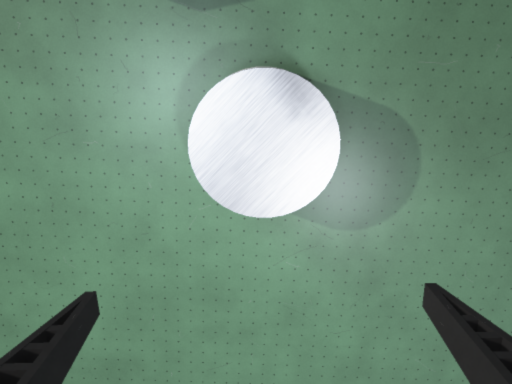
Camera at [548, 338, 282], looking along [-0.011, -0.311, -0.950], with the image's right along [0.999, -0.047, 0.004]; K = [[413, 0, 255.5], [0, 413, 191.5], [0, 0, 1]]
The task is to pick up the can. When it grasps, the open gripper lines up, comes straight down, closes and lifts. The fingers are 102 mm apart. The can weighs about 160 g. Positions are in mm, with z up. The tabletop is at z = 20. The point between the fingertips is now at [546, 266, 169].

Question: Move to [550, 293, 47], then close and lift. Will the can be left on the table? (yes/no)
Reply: no

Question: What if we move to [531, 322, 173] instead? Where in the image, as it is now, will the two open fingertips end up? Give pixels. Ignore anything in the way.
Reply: [1, 128] and [389, 118]

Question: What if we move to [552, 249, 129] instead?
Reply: [153, 282] and [397, 276]

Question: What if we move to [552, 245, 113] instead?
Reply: [163, 271] and [385, 266]

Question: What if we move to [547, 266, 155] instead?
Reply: [113, 279] and [408, 272]

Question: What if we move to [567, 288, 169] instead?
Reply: [156, 234] and [501, 225]

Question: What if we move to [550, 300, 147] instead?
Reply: [117, 177] and [418, 169]
